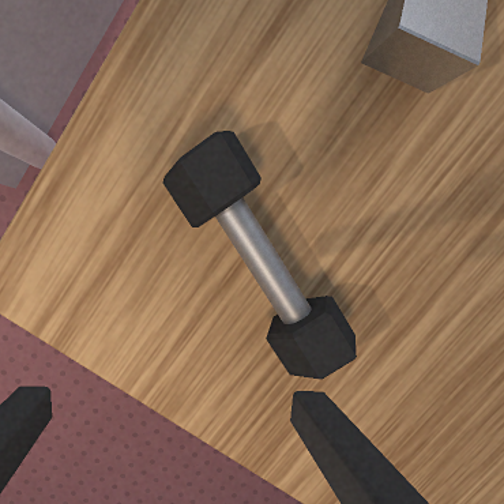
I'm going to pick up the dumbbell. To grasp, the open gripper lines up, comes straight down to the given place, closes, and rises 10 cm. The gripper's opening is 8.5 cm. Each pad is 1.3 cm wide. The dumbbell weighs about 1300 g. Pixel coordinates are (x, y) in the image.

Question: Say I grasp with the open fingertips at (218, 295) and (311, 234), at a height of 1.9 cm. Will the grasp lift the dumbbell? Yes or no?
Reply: Yes
